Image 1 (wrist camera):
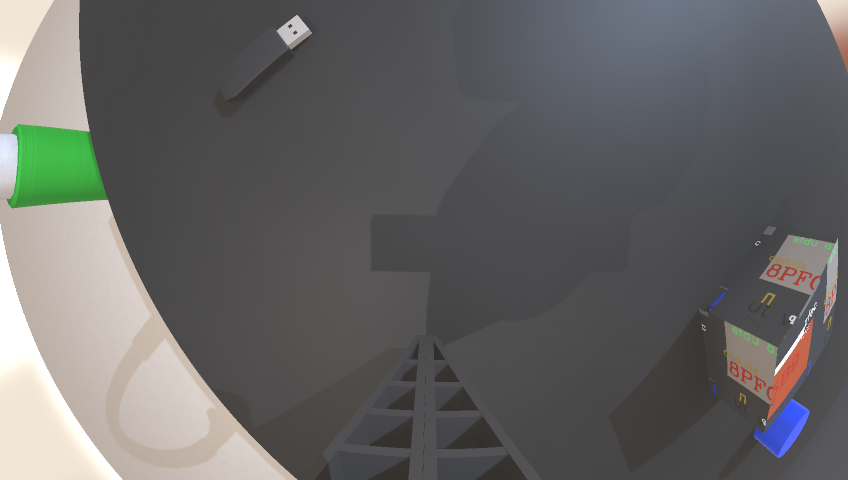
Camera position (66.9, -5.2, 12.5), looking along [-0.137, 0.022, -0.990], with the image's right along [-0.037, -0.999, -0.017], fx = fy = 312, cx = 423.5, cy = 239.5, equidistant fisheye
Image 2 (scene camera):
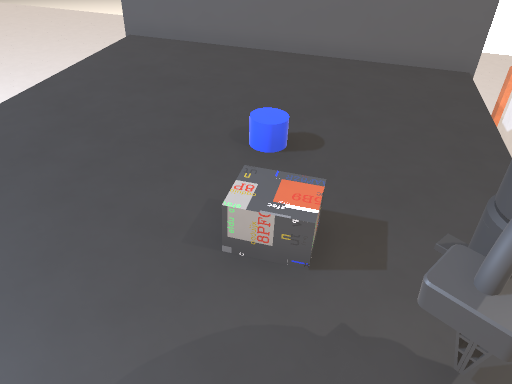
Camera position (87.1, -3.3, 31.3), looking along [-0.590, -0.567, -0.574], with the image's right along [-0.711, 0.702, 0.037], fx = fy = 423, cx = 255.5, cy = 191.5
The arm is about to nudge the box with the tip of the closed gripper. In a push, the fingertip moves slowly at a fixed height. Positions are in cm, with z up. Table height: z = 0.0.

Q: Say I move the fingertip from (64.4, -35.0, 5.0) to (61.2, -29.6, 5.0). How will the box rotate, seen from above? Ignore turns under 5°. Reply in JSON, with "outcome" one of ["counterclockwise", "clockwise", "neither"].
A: {"outcome": "neither"}
